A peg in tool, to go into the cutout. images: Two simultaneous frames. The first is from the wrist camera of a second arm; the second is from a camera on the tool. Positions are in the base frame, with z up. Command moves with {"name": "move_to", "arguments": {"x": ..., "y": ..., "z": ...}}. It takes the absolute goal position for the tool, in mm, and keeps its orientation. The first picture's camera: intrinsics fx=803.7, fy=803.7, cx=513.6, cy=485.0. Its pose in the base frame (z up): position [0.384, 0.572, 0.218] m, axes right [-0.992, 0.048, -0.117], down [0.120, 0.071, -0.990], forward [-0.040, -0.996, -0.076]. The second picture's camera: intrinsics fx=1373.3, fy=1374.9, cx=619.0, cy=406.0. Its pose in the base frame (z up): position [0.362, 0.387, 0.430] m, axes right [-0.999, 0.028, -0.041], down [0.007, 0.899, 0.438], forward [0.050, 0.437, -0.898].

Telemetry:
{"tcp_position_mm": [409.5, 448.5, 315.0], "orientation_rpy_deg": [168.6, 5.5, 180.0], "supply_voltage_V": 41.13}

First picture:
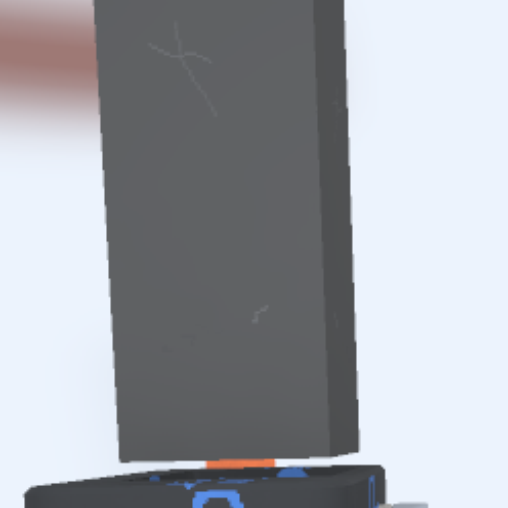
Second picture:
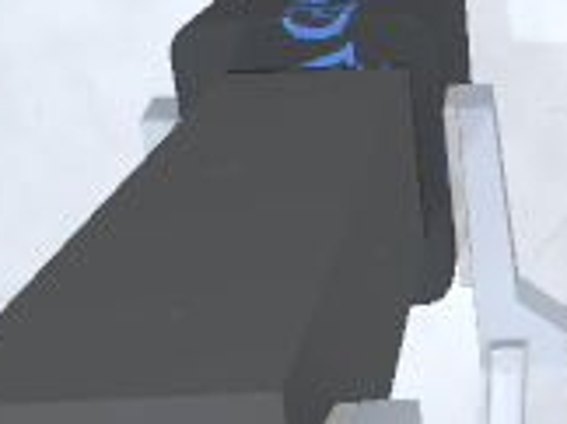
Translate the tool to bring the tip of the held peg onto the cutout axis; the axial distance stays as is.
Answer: {"name": "move_to", "arguments": {"x": 409.5, "y": 448.5, "z": 315.0}}
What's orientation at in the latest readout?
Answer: [168.6, 5.5, 180.0]
